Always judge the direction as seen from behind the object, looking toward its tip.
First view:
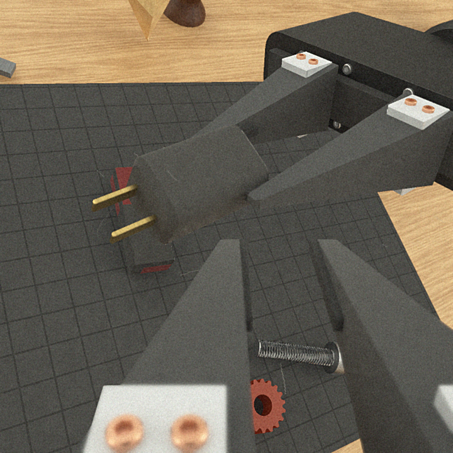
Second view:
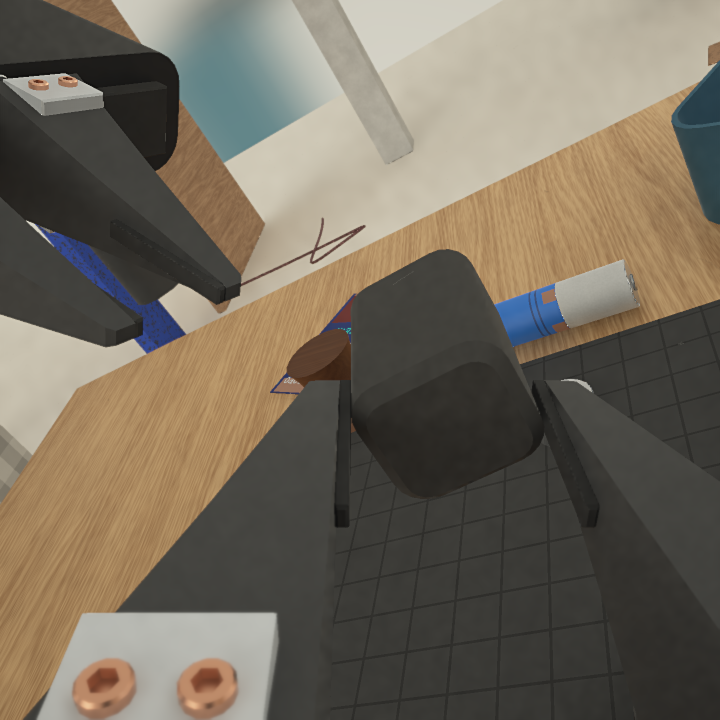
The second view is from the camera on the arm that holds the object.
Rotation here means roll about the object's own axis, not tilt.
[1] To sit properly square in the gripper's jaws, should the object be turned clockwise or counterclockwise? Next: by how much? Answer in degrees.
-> clockwise, 30.2°

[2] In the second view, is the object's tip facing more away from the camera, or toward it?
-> away

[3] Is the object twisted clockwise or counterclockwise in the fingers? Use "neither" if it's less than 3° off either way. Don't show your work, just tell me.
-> counterclockwise
